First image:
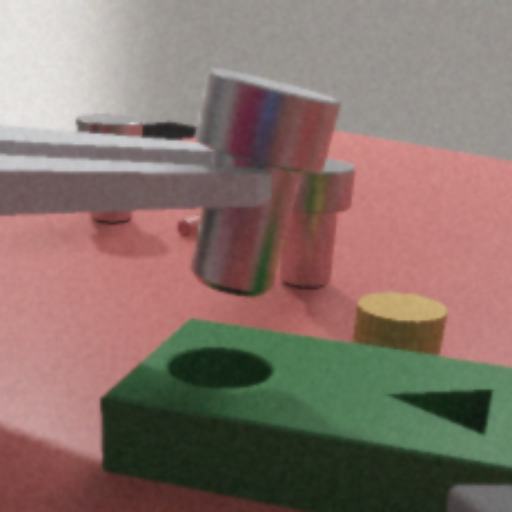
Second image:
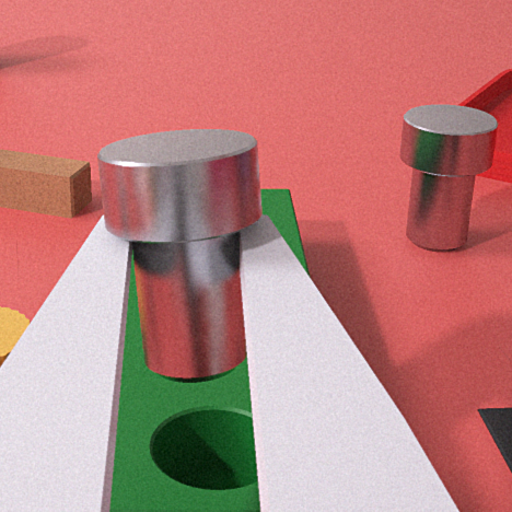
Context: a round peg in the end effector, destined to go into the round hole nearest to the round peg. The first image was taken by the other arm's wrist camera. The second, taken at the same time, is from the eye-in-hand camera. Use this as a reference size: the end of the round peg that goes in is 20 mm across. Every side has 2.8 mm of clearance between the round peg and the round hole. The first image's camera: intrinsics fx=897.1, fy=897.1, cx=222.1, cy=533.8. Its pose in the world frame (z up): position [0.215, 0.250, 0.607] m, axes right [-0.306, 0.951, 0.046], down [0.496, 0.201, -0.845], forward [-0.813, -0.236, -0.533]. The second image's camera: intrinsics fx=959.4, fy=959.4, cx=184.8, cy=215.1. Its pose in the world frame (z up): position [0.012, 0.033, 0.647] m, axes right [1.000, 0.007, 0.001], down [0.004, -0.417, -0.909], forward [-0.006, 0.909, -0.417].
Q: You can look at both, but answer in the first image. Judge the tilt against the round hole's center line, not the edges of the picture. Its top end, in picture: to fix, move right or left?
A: left
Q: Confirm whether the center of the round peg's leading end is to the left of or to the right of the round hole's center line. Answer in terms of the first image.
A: right
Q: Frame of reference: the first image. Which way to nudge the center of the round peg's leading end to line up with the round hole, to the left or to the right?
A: left
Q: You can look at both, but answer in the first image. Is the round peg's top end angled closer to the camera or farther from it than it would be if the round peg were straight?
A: It's angled farther from the camera.
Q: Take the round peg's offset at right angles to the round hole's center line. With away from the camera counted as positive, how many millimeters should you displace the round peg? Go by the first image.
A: -3.7 mm
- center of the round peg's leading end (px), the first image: (229, 285)
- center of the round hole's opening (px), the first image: (219, 366)
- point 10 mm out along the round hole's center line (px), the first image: (221, 327)
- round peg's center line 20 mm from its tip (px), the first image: (249, 198)
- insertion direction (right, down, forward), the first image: [-0.05, 0.85, 0.53]
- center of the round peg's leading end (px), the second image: (196, 364)
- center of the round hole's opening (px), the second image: (215, 445)
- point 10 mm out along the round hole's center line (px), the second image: (216, 404)
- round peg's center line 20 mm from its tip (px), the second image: (187, 266)
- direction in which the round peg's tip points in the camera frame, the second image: [0.08, 0.96, 0.27]
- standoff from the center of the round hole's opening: 19.1 mm
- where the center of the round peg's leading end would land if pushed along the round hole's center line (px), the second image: (195, 444)
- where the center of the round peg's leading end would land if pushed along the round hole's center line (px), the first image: (226, 361)
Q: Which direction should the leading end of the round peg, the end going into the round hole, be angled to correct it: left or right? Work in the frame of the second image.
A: left
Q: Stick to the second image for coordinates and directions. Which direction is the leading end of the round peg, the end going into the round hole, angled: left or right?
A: right
